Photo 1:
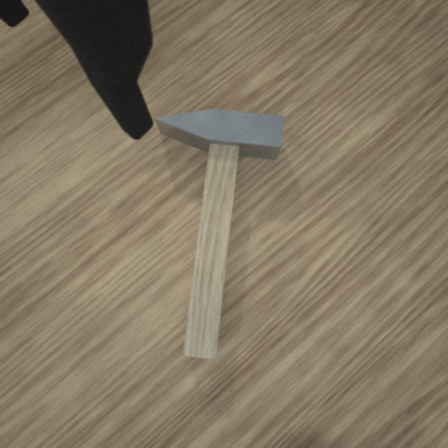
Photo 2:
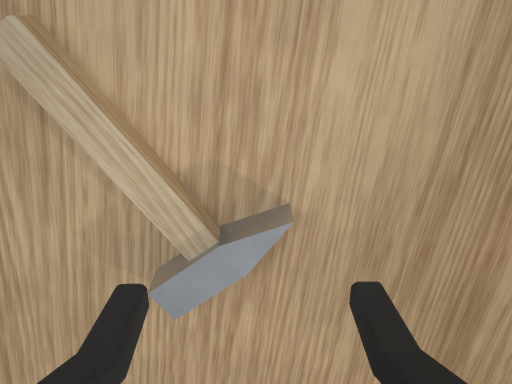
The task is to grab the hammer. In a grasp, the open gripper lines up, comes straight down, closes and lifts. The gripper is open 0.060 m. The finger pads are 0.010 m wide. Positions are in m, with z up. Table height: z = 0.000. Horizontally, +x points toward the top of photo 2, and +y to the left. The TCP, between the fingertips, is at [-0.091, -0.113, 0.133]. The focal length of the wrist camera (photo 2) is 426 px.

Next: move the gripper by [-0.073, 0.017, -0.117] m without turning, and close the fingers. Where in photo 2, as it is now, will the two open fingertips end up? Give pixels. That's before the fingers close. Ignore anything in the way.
[172, 274] and [270, 273]

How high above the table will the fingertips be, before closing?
0.016 m

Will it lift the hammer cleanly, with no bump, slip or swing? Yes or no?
No

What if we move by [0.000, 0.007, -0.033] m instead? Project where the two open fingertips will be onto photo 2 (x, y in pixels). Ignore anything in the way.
[149, 241] and [312, 240]

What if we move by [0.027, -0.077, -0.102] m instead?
[342, 120] and [463, 120]

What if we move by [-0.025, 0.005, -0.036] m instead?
[162, 290] and [313, 289]

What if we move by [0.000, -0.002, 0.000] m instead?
[154, 297] and [356, 295]

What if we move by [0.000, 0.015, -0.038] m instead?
[128, 235] and [288, 233]

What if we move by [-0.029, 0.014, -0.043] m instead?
[144, 290] and [288, 288]

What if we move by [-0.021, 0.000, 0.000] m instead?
[155, 352] and [343, 350]
